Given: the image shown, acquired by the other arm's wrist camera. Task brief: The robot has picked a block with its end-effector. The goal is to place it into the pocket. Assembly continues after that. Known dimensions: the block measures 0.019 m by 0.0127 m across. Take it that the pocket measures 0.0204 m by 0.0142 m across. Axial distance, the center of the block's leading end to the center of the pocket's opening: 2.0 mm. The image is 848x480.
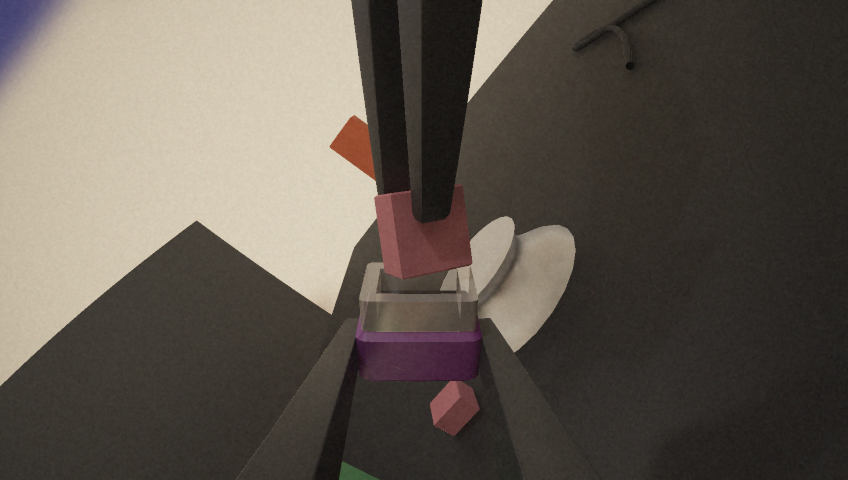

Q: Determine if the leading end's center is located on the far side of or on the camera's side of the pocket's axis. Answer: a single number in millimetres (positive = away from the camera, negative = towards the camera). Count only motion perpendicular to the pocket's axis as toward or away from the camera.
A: 1.9
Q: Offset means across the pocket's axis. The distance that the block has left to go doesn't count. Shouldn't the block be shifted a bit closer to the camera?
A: Yes
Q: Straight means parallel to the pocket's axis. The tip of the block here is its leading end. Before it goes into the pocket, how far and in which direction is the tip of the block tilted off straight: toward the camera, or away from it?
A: 16° toward the camera
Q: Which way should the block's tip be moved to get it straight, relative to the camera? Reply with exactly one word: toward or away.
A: away
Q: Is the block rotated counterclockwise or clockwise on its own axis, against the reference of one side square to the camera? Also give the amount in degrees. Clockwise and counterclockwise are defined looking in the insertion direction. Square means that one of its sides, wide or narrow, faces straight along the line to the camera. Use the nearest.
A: 23° counterclockwise
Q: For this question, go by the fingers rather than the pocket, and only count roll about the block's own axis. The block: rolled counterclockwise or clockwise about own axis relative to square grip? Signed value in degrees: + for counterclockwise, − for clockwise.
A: -6
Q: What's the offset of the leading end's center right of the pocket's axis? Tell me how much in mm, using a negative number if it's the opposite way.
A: 2.4
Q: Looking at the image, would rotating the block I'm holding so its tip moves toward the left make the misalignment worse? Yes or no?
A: No
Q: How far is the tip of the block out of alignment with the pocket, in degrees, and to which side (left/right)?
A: 8 degrees, right
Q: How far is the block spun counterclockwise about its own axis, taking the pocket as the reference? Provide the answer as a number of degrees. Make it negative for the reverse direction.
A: 24
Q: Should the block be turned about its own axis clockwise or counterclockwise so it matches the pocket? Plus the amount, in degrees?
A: 24° clockwise
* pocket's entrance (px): (418, 280)
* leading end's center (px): (428, 270)
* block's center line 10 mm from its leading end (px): (422, 231)
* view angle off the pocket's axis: 63°
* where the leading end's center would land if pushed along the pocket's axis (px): (428, 277)
